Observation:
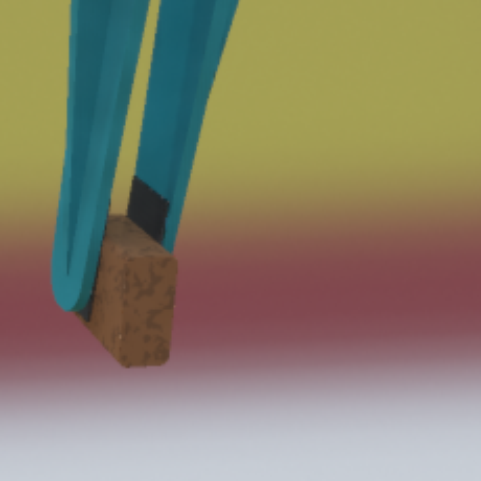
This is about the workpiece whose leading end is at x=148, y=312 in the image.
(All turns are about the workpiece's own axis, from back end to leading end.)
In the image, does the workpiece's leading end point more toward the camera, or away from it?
toward
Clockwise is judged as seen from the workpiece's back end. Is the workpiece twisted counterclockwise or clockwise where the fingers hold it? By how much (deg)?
4° clockwise
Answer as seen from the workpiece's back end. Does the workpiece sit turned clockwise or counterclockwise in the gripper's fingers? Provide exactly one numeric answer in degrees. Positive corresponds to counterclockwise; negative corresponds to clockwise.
-4
